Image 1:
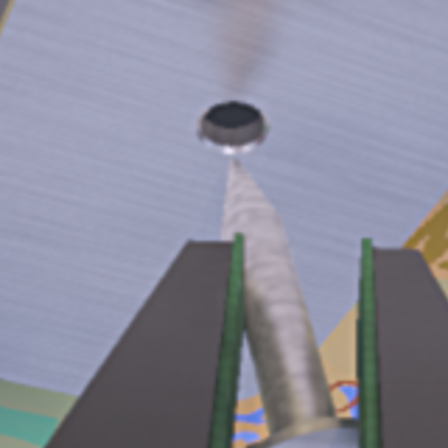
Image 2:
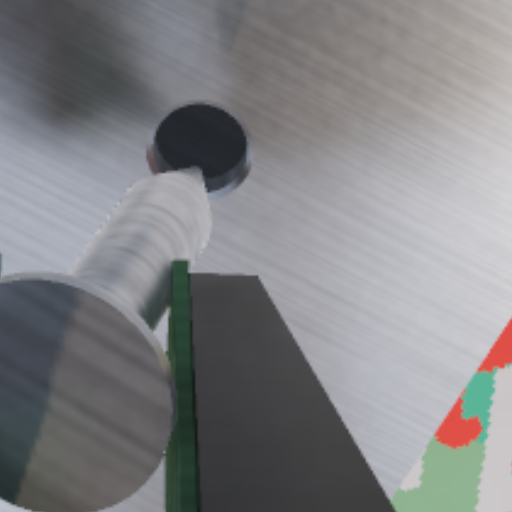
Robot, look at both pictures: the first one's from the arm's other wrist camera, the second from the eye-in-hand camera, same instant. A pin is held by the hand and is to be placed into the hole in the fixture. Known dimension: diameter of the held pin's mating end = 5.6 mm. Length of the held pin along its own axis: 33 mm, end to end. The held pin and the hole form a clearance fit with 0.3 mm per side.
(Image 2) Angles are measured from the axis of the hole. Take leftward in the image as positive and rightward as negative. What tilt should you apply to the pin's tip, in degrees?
9.3°
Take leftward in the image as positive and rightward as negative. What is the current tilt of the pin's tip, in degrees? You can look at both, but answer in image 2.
-9.3°
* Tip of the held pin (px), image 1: [234, 161]
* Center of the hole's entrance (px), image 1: [232, 128]
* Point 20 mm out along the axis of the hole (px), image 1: [238, 294]
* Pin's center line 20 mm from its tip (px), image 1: [279, 334]
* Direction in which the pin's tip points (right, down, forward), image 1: [-0.22, -0.70, 0.68]
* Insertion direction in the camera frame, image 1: [-0.06, -0.71, 0.70]
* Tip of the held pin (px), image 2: [195, 172]
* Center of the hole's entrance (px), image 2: [199, 150]
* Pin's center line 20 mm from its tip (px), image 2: [116, 293]
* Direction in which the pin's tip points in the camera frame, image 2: [0.27, -0.30, 0.91]
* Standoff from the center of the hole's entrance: 4.4 mm
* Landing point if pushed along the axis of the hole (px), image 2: [199, 149]
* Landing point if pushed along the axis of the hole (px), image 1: [233, 128]
